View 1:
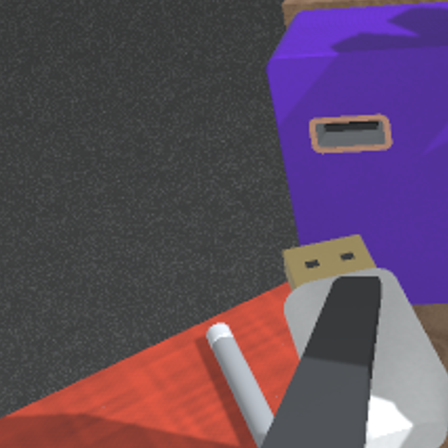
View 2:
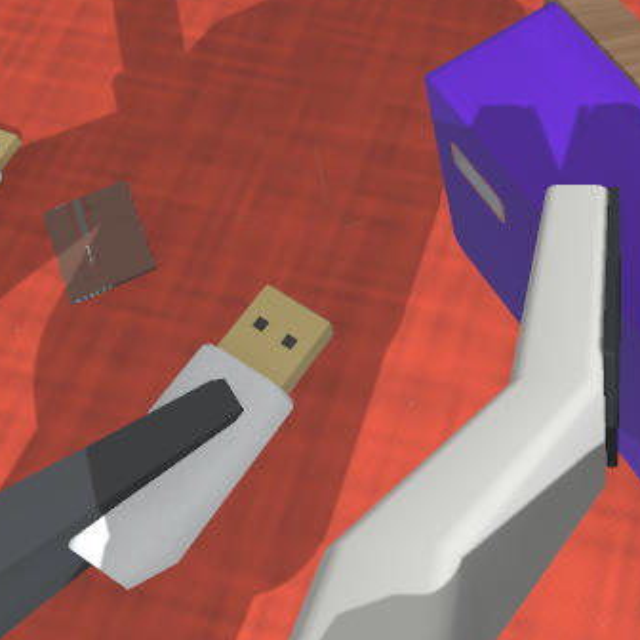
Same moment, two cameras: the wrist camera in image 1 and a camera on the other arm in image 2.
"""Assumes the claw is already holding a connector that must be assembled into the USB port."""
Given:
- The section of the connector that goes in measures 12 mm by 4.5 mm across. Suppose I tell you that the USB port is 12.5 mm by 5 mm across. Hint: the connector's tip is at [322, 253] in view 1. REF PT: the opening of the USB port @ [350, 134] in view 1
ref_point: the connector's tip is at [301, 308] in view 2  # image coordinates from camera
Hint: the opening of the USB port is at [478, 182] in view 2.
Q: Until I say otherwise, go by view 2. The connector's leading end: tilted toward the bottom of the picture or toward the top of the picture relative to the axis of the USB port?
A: up

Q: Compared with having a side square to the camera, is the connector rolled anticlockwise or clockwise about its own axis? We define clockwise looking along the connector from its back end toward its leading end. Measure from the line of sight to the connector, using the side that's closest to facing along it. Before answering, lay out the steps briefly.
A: Across its leading end, its midline runs from [269, 288] to [333, 327]
Square to the camera, that would run from [269, 284] to [332, 331]
So it's rolled about 21° anticlockwise
Answer: anticlockwise

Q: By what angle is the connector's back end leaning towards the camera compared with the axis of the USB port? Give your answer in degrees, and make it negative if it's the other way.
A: 11

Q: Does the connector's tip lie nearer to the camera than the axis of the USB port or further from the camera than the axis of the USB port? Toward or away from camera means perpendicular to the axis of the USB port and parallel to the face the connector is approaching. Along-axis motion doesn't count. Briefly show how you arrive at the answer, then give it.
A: View 2: leading end at [301, 308], USB port at [478, 182]
View 1: leading end at [322, 253], USB port at [350, 134]
Let g be the gap along the axis, d the offset away from view 2's camera, and s the offset downward in view 2
s ≈ 1.8 mm
In view 2 it looks 32.6 mm out along the axis: 0.97 g + 0.23 d = 32.6
In view 1 it looks 19.0 mm out along the axis: 0.48 g + 0.87 d + 0.07 s = 19.0
Solving: g = 32.7 mm, d = 3.6 mm
Answer: further
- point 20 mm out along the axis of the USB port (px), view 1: [332, 189]
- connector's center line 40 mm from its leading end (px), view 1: [396, 423]
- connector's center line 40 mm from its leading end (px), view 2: [116, 544]
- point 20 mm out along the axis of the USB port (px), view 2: [369, 250]
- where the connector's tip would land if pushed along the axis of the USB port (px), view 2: [479, 195]
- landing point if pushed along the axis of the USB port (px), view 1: [353, 153]

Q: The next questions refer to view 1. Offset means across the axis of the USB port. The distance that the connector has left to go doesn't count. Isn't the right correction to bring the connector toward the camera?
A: Yes
